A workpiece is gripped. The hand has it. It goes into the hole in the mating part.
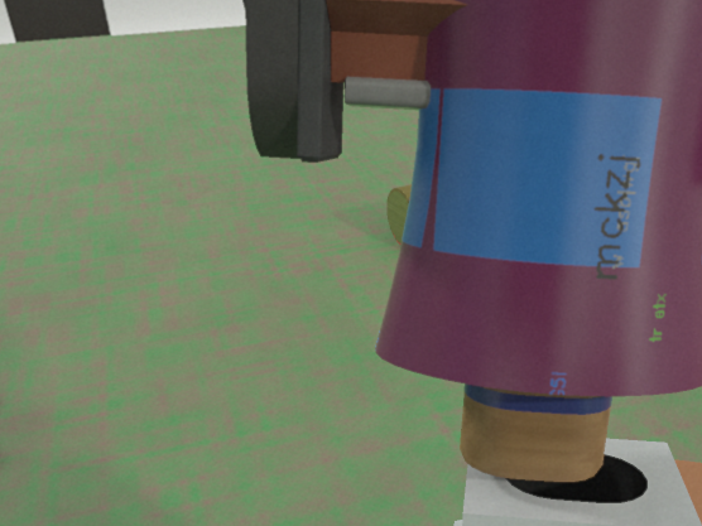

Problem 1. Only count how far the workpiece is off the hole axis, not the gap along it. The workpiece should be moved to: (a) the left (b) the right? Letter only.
b
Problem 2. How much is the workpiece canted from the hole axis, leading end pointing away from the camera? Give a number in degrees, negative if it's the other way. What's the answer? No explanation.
-5
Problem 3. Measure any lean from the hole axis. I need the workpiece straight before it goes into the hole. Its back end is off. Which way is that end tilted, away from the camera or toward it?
Away from the camera.
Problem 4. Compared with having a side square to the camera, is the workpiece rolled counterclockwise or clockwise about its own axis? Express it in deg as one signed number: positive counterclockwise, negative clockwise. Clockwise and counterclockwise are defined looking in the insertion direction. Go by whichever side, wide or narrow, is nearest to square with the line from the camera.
9
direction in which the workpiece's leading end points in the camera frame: [-0.05, 0.96, 0.28]
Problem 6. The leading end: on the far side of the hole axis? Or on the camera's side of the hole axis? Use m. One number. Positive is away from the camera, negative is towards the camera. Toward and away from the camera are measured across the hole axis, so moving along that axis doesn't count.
-0.0011
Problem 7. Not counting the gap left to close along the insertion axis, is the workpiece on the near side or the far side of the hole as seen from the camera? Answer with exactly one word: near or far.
near
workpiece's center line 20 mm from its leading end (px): (552, 254)
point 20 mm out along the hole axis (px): (595, 276)
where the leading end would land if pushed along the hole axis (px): (528, 474)
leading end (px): (529, 459)
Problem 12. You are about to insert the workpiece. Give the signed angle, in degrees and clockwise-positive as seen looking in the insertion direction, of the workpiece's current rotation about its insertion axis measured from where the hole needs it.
-5°
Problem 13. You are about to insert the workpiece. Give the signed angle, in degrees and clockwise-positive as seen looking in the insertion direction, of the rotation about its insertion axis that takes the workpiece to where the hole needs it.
+5°
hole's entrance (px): (574, 474)
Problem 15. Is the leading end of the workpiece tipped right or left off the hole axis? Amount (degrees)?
1° left
